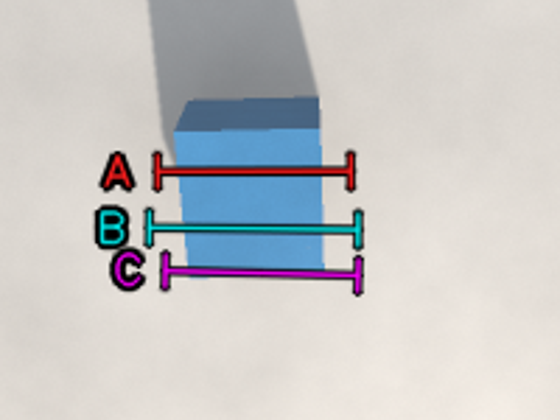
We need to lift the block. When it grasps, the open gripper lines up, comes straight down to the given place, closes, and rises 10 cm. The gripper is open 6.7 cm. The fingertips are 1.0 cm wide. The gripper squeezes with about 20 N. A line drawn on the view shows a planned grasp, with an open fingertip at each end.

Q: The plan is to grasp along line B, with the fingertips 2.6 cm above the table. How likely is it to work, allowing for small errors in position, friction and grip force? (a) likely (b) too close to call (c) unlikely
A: a
